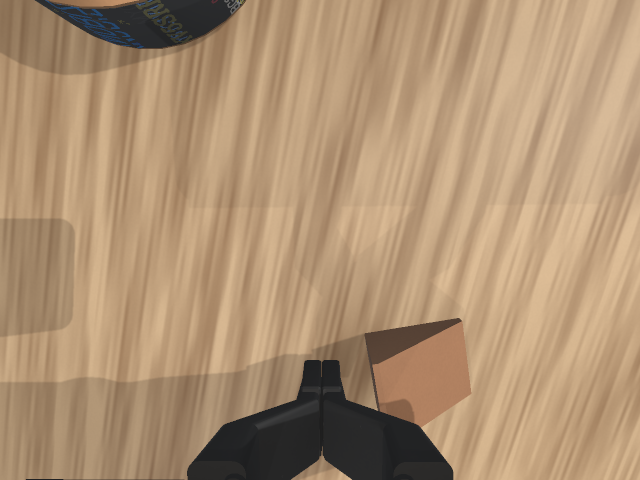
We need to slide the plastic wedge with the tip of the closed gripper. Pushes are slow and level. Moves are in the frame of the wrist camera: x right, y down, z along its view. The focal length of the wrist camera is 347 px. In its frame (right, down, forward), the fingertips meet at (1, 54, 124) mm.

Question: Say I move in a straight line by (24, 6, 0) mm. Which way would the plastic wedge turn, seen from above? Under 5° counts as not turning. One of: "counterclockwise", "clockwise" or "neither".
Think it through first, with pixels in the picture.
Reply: The push goes from (322, 390) to (389, 406).
In the picture, it goes mostly right.
The center of mass is at (409, 375).
The push's line passes below the center of mass.
Pushing right, below the center of mass, turns it counterclockwise.
Answer: counterclockwise

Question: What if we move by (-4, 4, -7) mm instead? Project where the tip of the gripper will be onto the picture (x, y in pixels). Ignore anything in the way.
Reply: (310, 412)

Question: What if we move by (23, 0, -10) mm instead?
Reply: (393, 403)

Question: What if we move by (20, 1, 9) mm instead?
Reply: (374, 383)

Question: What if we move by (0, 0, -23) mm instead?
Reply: (322, 426)
